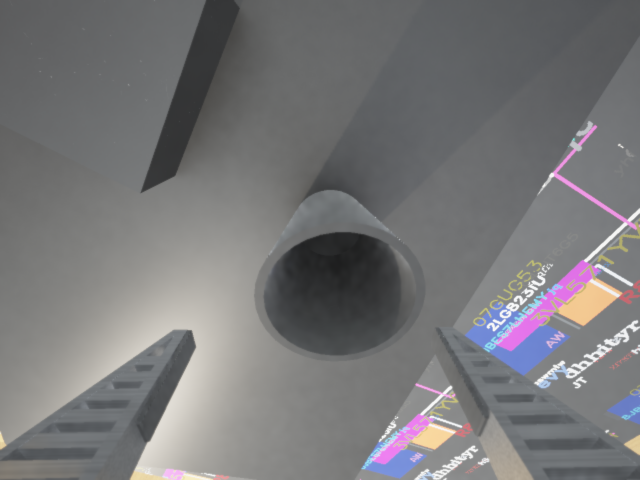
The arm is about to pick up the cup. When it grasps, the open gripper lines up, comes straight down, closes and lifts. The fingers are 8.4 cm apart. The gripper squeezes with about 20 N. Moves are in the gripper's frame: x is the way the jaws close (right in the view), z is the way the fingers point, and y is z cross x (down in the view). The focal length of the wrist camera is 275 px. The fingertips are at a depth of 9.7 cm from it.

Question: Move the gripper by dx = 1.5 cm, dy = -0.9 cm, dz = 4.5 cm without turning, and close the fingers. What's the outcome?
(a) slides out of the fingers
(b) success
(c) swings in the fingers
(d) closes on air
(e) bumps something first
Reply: b

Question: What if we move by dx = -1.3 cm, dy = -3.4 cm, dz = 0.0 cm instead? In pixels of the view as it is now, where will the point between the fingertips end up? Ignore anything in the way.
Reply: (269, 251)

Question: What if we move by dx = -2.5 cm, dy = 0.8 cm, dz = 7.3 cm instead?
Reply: (273, 256)

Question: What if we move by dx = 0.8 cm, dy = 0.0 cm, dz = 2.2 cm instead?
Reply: (334, 297)
